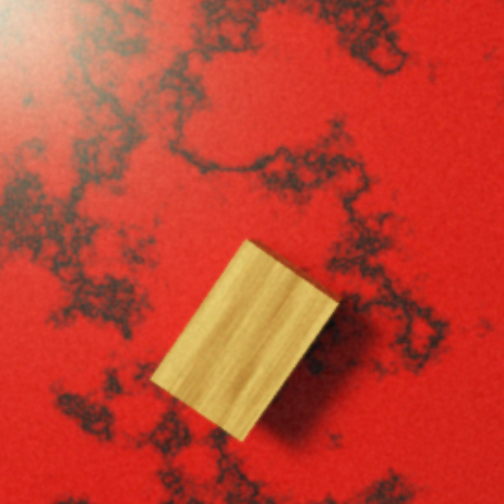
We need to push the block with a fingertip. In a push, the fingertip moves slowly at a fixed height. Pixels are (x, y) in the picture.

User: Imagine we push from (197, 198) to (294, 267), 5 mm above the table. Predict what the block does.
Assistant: It slides, and turns clockwise by about 35° (seen from above).
